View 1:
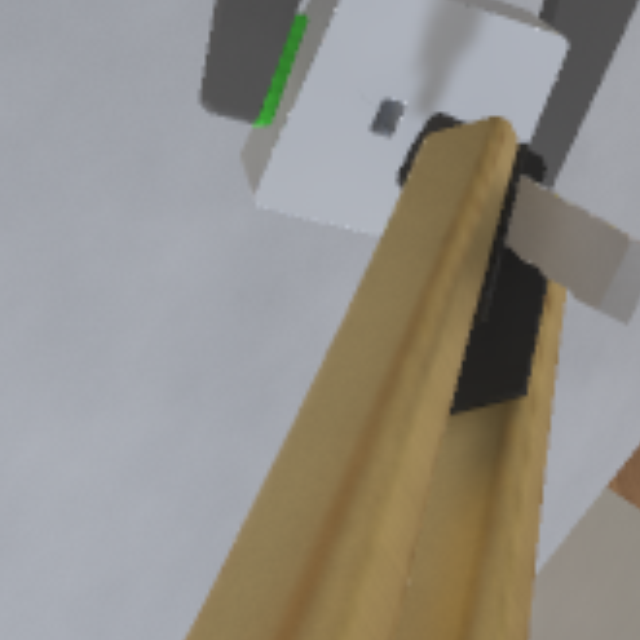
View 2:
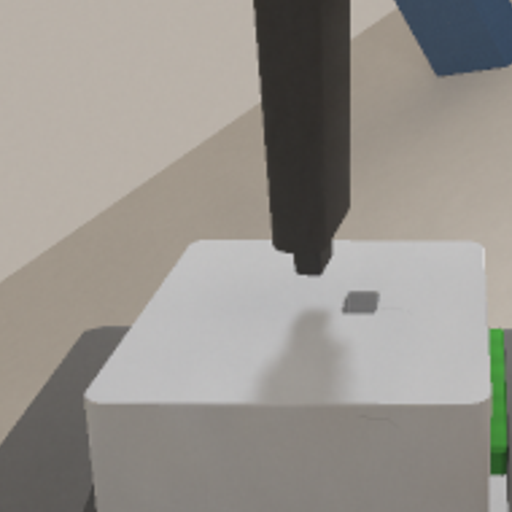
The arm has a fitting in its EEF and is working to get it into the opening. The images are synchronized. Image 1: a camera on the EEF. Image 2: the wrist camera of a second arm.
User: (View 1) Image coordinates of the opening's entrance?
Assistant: (388, 117)

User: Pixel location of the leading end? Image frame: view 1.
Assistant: (420, 148)

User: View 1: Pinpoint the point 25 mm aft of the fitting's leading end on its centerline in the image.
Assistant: (477, 184)

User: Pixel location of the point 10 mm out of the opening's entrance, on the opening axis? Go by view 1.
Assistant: (404, 141)

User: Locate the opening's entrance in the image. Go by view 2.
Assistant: (360, 302)

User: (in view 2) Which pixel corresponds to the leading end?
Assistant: (314, 264)

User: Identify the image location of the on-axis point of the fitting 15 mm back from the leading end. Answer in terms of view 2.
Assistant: (309, 129)

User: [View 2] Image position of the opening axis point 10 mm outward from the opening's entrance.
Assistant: (359, 208)

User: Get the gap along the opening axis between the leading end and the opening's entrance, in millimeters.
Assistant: 3.2

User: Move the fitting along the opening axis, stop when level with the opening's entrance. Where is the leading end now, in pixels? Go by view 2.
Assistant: (315, 293)

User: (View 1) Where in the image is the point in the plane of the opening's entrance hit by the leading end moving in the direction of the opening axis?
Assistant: (415, 140)

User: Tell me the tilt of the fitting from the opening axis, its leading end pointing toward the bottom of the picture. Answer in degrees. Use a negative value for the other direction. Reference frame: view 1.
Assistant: 8

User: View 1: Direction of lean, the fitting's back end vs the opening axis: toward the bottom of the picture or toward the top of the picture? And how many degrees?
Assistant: 8° up

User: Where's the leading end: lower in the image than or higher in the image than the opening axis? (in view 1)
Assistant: Lower

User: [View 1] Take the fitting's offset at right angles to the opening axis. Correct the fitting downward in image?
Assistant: No

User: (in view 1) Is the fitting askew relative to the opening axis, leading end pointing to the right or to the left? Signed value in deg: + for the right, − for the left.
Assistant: -2

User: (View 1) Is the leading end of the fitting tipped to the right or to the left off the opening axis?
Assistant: Left

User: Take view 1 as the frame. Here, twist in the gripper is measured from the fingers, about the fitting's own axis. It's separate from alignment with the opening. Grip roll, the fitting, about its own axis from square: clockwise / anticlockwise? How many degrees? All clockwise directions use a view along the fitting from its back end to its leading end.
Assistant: Hard to tell from this view: somewhere between 20° anticlockwise and 49° anticlockwise. A closer look or another angle would help.

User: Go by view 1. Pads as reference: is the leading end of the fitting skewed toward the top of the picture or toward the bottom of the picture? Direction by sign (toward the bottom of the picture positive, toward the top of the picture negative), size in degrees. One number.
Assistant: 14

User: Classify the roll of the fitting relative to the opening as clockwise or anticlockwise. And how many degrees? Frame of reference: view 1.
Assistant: Unclear from this view: probably between 30° clockwise and 2° clockwise. I'd look again from closer, or from another side.
